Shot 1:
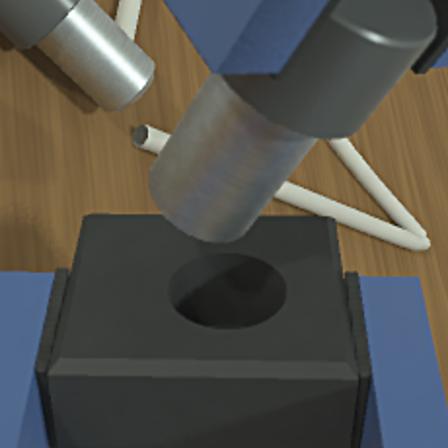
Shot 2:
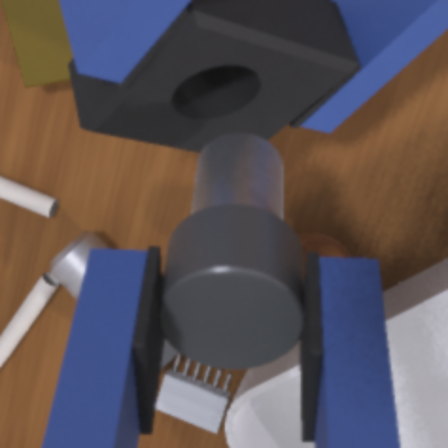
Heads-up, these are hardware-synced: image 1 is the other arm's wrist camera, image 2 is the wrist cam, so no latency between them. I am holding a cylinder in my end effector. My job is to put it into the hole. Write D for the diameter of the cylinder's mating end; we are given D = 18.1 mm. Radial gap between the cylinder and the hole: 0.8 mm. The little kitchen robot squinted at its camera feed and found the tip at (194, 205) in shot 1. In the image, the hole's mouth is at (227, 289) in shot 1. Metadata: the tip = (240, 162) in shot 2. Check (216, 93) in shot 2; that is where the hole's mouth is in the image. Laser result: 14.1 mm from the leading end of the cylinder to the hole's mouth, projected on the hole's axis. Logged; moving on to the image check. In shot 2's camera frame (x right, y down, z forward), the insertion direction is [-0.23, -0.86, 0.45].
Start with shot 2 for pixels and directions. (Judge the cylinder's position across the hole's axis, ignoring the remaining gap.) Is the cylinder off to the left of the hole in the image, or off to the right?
It's off to the right.

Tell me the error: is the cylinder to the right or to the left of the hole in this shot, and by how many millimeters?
To the right, 0.9 millimeters

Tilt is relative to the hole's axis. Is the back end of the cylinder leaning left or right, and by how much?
Left, 12°

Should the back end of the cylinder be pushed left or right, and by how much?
Right, 12°

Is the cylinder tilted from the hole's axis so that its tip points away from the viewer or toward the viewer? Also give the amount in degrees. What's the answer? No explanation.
27 deg away

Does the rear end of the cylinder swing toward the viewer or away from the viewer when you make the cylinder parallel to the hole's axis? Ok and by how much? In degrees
27 deg away

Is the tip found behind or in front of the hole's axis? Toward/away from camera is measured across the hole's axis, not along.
Behind

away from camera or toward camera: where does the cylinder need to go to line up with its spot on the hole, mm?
toward camera, 6.4 mm
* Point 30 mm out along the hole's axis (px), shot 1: (228, 129)
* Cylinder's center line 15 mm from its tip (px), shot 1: (239, 140)
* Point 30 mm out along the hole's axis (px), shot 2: (251, 217)
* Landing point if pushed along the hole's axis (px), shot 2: (224, 107)
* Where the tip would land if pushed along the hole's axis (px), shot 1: (195, 274)

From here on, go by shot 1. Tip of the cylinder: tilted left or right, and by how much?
Left by 27°

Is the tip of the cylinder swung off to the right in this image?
No.
